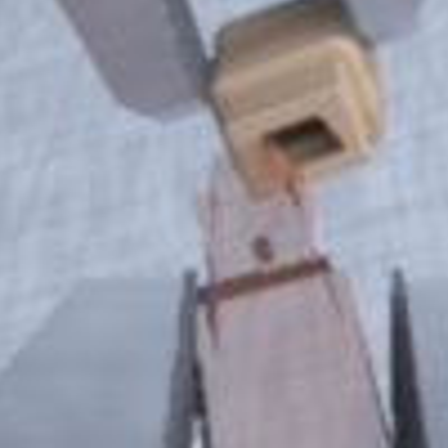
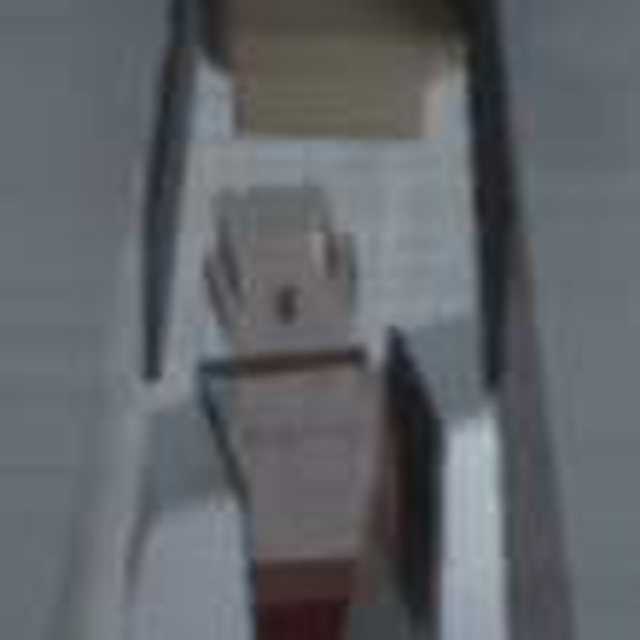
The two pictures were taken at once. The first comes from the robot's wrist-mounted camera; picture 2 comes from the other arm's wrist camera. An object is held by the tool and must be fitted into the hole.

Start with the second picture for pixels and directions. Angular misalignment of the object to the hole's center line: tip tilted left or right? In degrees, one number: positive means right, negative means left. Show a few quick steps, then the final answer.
Tip at [271, 212]
50 mm back along its center line: [323, 547]
If it were straight, that would be at [271, 595]
The difference has a component of 51.1 px right
At about 14.19 px/mm, that's 51.1 / 14.19 = 3.6 mm
Its back end leans asin(3.6 / 50) = 4° that way, so its tip points left
Answer: -4

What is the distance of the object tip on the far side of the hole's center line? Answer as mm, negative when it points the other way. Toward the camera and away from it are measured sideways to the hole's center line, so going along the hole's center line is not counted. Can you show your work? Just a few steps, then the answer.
The second picture: tip at [271, 212], hole at [331, 90]
The first picture: tip at [246, 164], hole at [297, 145]
Let g be the gap along the axis, d the offset away from the second picture's camera, and s the offset to the right in the second picture
s ≈ -3.1 mm
In the second picture it looks 7.0 mm out along the axis: 0.58 g - 0.81 d - 0.01 s = 7.0
In the first picture it looks 1.5 mm out along the axis: 0.36 g + 0.87 d - 0.33 s = 1.5
Solving: g = 8.1 mm, d = -2.8 mm
Answer: -2.8

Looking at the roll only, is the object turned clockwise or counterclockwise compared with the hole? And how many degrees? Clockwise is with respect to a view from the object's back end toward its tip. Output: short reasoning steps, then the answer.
Across its tip, its midline runs from [213, 219] to [330, 206]
Matched to the hole, that would run from [212, 212] to [330, 212]
So it's rolled about 7° clockwise
Answer: Clockwise, 7 degrees

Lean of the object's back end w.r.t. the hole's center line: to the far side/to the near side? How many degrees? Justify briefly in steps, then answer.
Tip at [271, 212]
50 mm back along its center line: [323, 547]
If it were straight, that would be at [271, 595]
The difference has a component of 46.7 px to the far side
At about 12.56 px/mm, that's 46.7 / 12.56 = 3.7 mm
Its back end leans asin(3.7 / 50) = 4° that way, so its tip points to the near side
Answer: Far side, 4 degrees
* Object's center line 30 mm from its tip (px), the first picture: [280, 353]
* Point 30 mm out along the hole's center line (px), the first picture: [297, 303]
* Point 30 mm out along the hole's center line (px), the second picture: [322, 366]
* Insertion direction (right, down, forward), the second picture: [0.02, -0.70, -0.72]
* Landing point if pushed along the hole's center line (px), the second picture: [271, 131]
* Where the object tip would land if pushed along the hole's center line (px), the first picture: [248, 127]

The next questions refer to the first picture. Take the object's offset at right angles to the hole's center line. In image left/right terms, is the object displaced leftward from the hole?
Yes
